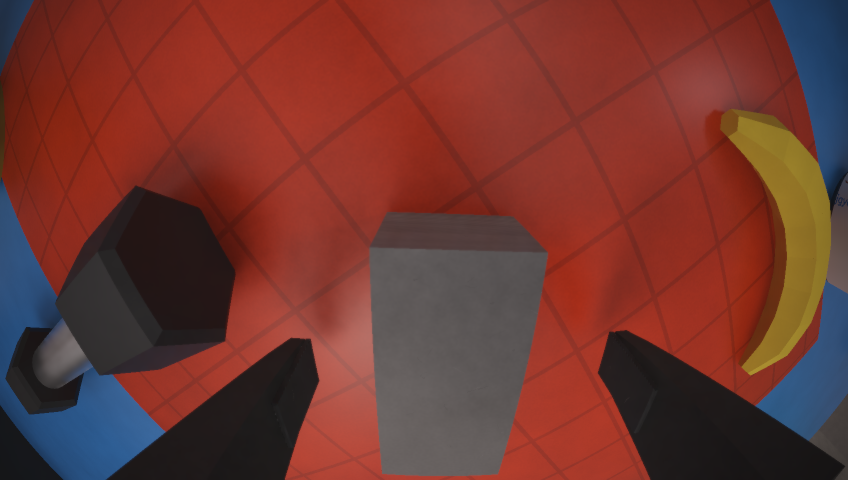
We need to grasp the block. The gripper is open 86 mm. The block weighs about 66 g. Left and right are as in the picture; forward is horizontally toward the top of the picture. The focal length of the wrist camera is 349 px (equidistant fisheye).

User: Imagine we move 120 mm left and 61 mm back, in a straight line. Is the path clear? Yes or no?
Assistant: No

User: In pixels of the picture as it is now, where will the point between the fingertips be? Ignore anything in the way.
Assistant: (185, 443)
